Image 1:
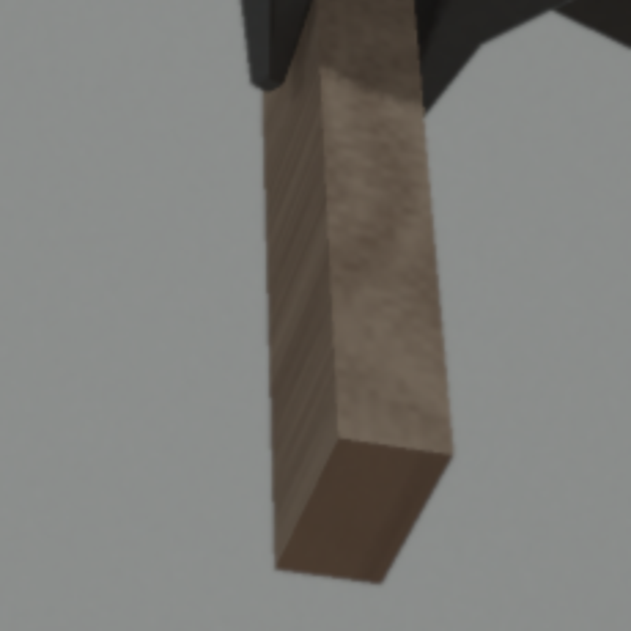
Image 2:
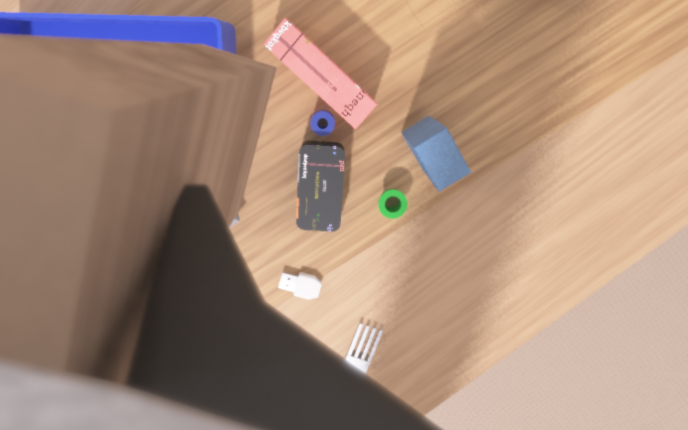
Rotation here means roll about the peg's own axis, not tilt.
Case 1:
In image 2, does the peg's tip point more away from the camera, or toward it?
away
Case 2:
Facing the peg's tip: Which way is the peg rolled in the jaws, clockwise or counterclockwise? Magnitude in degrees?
counterclockwise, 16 degrees
